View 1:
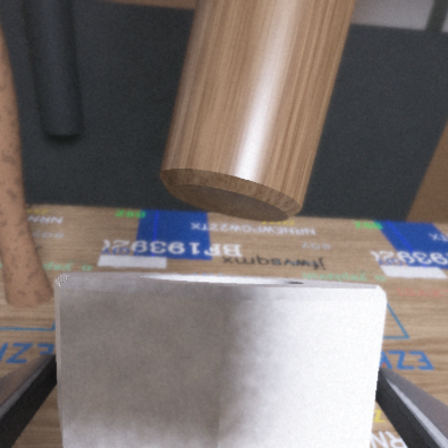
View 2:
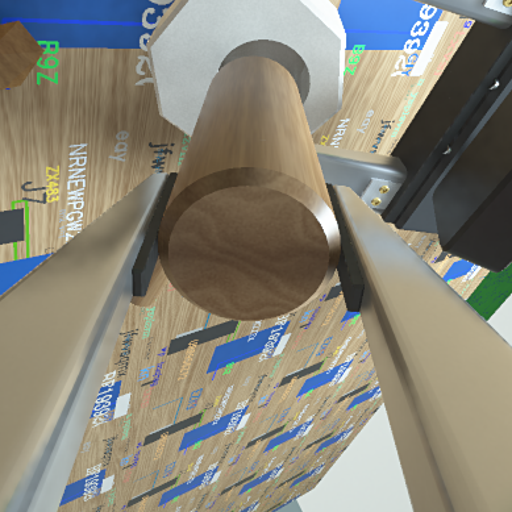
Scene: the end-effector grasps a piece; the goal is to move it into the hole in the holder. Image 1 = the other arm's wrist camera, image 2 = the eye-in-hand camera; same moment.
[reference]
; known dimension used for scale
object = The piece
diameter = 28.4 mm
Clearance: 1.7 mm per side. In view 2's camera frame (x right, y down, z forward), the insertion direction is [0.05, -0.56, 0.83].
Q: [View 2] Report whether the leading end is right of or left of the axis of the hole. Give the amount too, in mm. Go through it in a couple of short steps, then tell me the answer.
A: Leading end at [253, 100], hole at [263, 84]
Gap along the axis ≈ 14.6 mm
Pushed straight in, it lands at [254, 79]
Its miss has a component of 8.9 px left
Scale that way ≈ 2.96 px/mm
Offset = 8.9 / 2.96 = 3.0 mm
Final answer: left, 3.0 mm
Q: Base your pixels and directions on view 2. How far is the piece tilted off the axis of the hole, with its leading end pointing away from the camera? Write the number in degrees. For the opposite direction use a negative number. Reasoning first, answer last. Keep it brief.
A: If it were straight, the piece would be seen about 28° from end-on
It's seen about 17° from end-on
Its rear end leans 28 - 17 = 11° towards the camera, so its leading end points away from the camera
Final answer: 11
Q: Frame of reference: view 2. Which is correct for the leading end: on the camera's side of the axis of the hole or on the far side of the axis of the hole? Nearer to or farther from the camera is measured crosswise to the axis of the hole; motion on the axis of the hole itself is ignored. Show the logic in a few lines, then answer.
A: View 2: leading end at [253, 100], hole at [263, 84]
View 1: leading end at [227, 205], hole at [221, 279]
Let g be the gap along the axis, d the offset away from view 2's camera, and s the offset to the right in view 2
s ≈ -3.0 mm
In view 2 it looks 5.0 mm out along the axis: 0.44 g + 0.9 d + 0.02 s = 5.0
In view 1 it looks 14.7 mm out along the axis: 1.0 g - 0.01 d - 0.03 s = 14.7
Solving: g = 14.6 mm, d = -1.5 mm
Final answer: camera's side
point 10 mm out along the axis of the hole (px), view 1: [223, 227]
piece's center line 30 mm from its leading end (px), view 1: [265, 45]
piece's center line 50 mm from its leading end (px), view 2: [251, 168]
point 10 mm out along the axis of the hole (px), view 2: [262, 98]
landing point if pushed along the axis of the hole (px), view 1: [224, 278]
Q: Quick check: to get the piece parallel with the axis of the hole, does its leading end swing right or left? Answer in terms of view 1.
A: right
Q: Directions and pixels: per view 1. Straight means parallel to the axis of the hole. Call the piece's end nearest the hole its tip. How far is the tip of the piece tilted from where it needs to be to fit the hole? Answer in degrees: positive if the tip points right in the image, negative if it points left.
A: -11°
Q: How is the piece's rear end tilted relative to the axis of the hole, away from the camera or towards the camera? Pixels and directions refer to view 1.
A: away
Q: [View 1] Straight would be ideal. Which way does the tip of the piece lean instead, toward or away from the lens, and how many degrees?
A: Toward the lens, 3°
